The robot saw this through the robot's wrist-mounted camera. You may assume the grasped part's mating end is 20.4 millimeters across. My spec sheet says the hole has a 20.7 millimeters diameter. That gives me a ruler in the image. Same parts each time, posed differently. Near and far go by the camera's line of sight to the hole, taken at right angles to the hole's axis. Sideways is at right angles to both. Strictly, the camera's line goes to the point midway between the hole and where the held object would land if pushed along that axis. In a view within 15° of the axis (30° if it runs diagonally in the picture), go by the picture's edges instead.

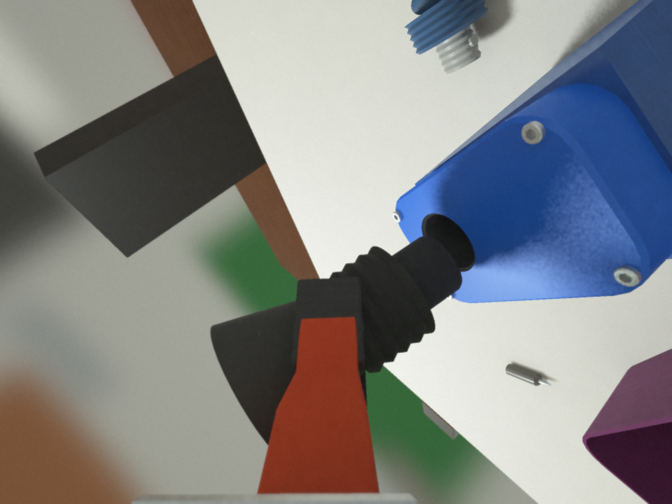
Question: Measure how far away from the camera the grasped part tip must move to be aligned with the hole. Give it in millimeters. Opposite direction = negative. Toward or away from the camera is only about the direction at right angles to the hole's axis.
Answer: +1.8
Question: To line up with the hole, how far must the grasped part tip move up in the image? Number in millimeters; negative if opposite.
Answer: +3.6
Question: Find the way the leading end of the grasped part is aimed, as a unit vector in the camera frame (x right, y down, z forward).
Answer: [0.83, -0.53, 0.19]

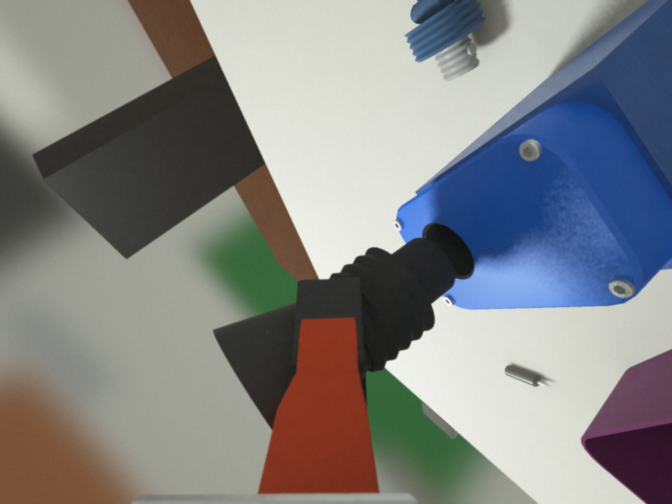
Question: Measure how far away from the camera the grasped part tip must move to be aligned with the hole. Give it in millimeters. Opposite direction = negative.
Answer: 0.0
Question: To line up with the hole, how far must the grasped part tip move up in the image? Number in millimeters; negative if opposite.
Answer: 0.0
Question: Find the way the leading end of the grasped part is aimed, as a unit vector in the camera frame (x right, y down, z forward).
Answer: [0.79, -0.53, 0.31]

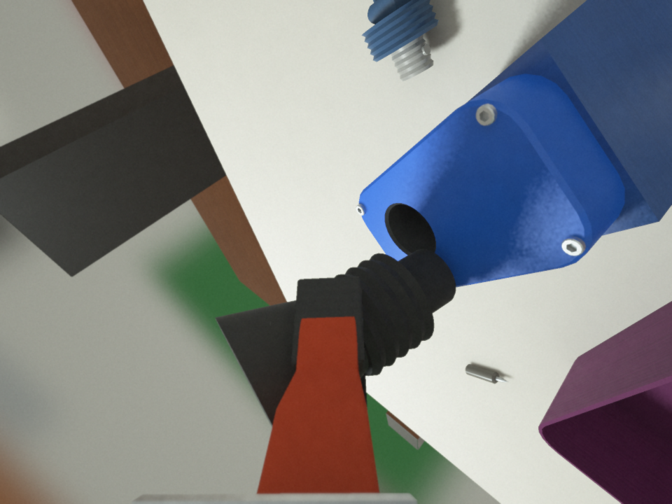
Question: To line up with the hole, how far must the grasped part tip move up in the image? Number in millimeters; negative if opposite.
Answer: +16.5
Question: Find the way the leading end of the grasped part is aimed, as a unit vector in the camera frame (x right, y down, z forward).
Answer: [0.83, -0.43, 0.36]

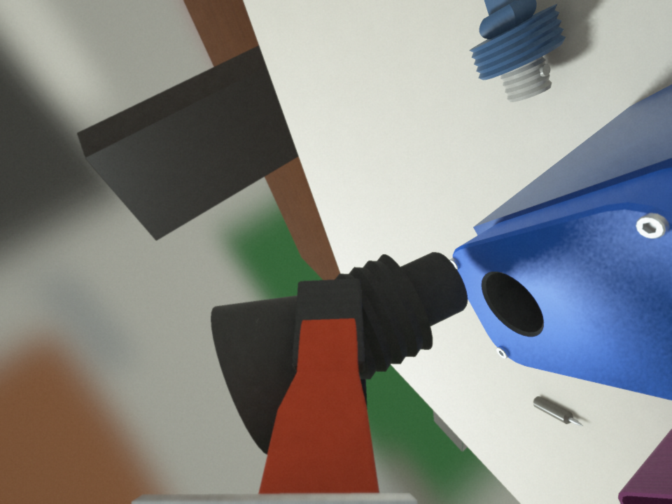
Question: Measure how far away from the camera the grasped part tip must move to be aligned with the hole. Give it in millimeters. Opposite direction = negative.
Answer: -2.1
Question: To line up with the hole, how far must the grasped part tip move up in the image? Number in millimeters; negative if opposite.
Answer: -15.9
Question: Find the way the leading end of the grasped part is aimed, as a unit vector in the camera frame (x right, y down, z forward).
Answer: [0.91, -0.39, 0.15]

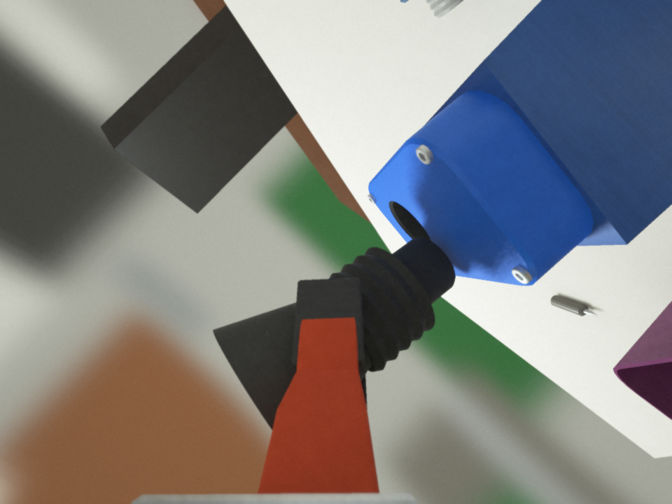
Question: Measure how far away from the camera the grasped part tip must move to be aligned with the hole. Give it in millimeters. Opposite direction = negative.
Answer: +6.6
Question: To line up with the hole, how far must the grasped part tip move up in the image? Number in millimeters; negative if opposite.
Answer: +14.5
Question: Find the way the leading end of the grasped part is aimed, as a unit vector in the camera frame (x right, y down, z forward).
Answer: [0.79, -0.53, 0.31]

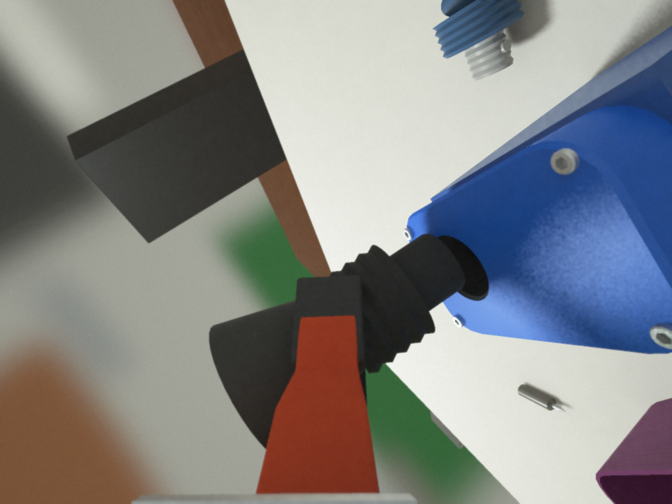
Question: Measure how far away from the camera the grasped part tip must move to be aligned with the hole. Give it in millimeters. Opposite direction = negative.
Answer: -1.7
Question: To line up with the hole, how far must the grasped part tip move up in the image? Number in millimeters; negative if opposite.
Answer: -4.7
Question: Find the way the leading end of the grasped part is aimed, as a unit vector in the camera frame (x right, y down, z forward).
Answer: [0.83, -0.54, 0.11]

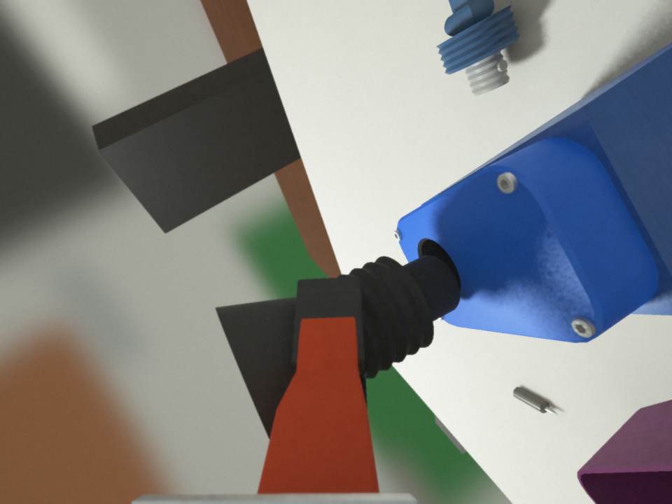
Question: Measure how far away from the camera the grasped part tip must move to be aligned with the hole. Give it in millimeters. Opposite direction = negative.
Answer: +2.3
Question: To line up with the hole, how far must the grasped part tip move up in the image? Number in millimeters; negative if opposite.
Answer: +4.4
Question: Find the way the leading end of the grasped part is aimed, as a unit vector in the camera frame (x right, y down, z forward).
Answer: [0.87, -0.37, 0.32]

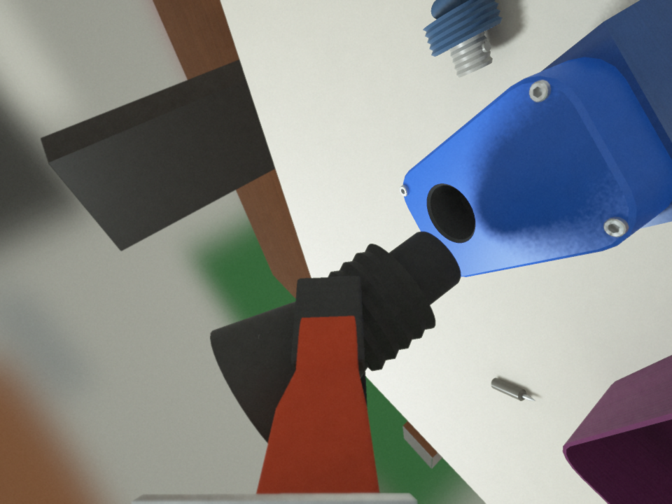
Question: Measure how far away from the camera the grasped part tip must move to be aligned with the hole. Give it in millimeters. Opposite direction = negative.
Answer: +5.9
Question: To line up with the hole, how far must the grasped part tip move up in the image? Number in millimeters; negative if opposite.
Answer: +10.4
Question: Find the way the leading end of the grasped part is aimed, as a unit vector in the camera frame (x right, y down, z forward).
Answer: [0.80, -0.57, 0.18]
